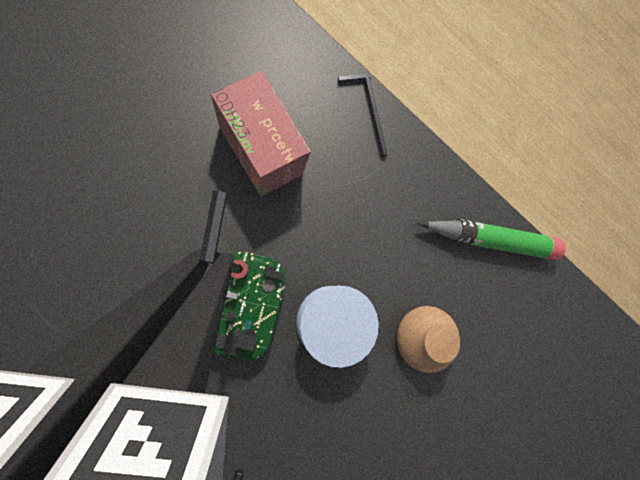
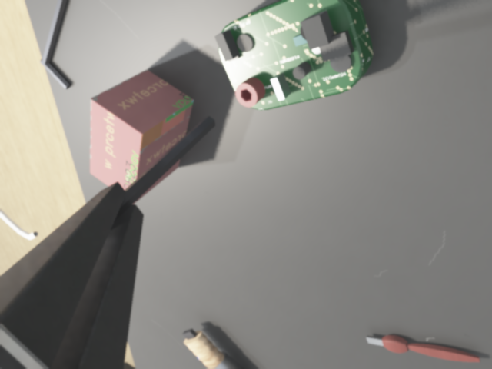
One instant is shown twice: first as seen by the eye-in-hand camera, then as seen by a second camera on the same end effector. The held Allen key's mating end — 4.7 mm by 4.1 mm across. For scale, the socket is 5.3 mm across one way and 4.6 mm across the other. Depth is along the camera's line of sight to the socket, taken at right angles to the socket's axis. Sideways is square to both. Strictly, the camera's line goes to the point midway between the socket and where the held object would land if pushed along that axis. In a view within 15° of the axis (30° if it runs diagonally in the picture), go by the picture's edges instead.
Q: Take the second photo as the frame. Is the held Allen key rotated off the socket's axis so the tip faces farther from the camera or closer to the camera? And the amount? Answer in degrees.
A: closer, 2°

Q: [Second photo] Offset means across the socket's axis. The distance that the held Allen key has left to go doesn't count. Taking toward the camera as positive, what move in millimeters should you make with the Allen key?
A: -1.2 mm

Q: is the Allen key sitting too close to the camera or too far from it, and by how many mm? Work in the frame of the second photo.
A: too close to the camera, 1.2 mm

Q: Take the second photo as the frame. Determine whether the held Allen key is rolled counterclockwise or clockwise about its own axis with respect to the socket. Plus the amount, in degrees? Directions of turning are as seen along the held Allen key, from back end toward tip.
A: counterclockwise, 6°
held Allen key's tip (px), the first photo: (235, 268)
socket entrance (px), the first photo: (238, 269)
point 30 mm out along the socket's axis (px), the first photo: (233, 265)
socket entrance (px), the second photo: (246, 95)
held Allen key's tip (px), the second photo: (210, 121)
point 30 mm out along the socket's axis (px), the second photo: (202, 129)
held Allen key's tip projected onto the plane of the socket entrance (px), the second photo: (247, 93)
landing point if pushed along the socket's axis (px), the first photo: (239, 271)

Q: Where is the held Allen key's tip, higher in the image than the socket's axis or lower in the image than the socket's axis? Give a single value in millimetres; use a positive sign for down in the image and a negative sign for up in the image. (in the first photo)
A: +1.1

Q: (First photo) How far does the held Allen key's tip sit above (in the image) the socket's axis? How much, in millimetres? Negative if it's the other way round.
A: -1.1

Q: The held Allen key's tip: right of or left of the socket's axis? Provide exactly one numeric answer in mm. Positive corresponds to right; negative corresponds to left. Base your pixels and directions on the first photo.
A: +0.5
